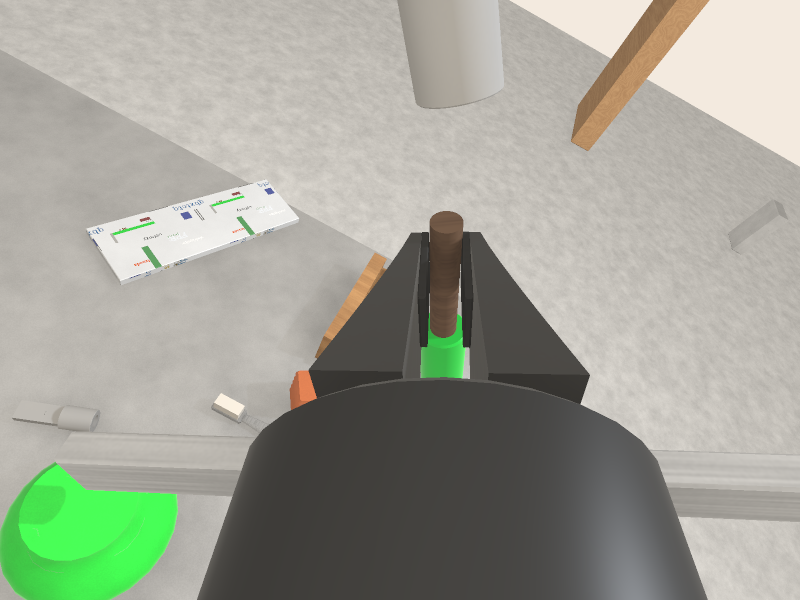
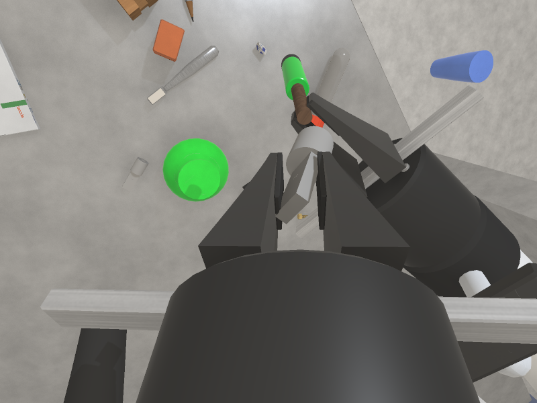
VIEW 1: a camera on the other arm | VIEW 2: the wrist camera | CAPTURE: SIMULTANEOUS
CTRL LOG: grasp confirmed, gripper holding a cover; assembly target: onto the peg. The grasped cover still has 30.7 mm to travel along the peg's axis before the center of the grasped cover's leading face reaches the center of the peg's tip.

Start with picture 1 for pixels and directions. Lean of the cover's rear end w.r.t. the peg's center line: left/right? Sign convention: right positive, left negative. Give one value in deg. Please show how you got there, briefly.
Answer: Leading end at (459, 94)
10 mm back along its center line: (451, 34)
If it were straight, that would be at (462, 36)
The difference has a component of 10.5 px left
At about 5.89 px/mm, that's 10.5 / 5.89 = 1.8 mm
Its rear end leans asin(1.8 / 10) = 10° that way, so its leading end points right
Final answer: -10
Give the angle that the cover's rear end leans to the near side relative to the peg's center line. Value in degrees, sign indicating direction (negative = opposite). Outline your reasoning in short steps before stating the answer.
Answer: If it were straight, the cover would be seen about 63° from end-on
It's seen about 77° from end-on
Its rear end leans 77 - 63 = 14° to the far side, so its leading end points to the near side
Final answer: -14
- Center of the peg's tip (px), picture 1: (446, 221)
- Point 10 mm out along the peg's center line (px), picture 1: (447, 187)
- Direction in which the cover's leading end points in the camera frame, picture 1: [0.21, 0.79, 0.58]
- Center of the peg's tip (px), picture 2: (304, 117)
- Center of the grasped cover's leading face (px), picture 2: (314, 143)
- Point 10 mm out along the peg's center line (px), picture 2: (306, 125)
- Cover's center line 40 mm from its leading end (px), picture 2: (295, 195)
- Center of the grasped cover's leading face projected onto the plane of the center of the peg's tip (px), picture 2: (306, 115)
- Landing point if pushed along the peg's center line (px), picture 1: (453, 221)
